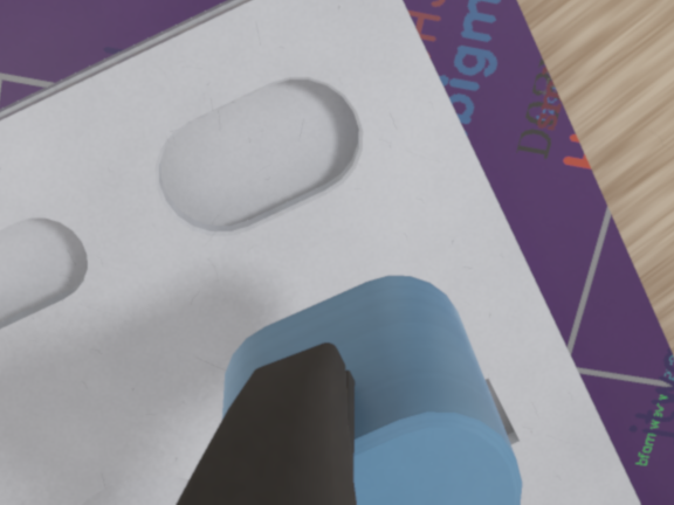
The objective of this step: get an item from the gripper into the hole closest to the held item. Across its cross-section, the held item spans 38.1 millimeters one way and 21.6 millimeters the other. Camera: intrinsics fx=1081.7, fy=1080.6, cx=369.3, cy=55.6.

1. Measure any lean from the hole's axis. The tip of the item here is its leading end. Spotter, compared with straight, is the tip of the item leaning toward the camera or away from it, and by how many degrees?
Away from the camera, 2.4°
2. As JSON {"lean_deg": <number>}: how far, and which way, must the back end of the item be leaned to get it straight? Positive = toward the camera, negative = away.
{"lean_deg": -2.4}
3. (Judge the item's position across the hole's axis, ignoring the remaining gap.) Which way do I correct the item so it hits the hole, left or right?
left
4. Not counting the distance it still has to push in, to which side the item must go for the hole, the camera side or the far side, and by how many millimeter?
To the camera side, 15.4 mm.
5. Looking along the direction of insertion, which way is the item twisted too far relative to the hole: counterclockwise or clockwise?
clockwise
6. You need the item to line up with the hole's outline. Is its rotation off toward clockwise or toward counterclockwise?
It's off toward clockwise.
